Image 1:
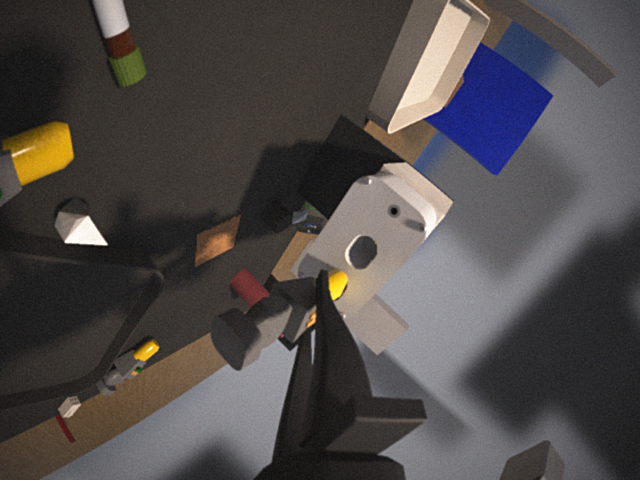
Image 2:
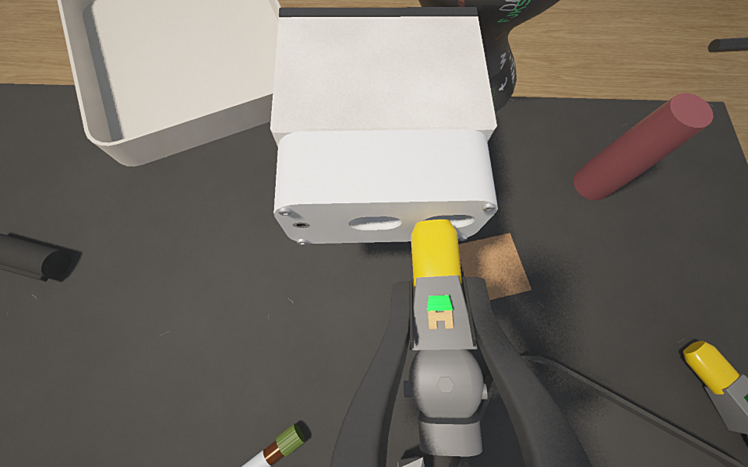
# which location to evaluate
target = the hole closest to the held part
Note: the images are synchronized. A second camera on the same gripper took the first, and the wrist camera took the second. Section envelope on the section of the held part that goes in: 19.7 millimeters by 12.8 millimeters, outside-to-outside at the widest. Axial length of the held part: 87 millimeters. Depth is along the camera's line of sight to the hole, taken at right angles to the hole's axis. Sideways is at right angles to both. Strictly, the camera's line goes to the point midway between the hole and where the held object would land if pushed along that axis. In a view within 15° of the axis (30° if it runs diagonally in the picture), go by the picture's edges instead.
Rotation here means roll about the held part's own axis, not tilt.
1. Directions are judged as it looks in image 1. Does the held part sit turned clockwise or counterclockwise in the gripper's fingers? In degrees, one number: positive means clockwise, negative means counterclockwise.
0.0
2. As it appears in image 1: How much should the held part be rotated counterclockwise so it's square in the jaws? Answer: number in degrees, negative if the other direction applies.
0.0
